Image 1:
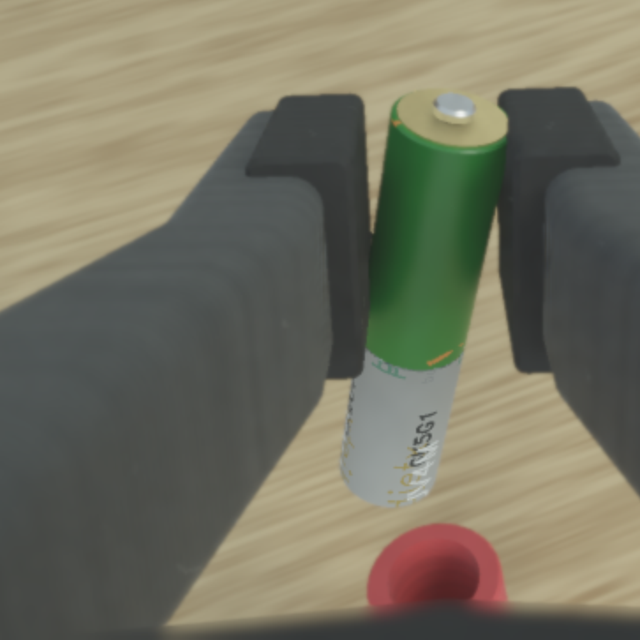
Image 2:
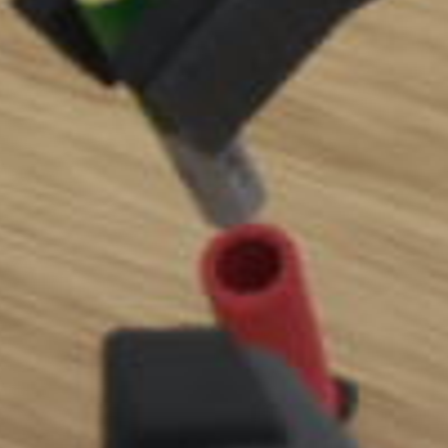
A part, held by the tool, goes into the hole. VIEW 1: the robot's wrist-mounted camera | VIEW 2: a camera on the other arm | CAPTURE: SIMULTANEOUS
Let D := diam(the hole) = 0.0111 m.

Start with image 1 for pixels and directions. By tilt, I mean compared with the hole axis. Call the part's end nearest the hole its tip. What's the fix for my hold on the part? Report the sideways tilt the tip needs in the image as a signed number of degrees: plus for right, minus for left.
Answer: 17°

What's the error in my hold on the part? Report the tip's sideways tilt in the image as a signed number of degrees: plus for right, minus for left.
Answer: -17°

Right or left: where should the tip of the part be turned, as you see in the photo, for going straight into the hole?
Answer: right

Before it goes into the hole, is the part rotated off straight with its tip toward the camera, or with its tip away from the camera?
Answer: It's rotated with its tip away from the camera.

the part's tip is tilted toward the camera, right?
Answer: no

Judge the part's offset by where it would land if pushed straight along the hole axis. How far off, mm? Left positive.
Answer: 1.8 mm

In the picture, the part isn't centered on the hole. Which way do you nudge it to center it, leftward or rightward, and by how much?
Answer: Rightward, 1.8 mm
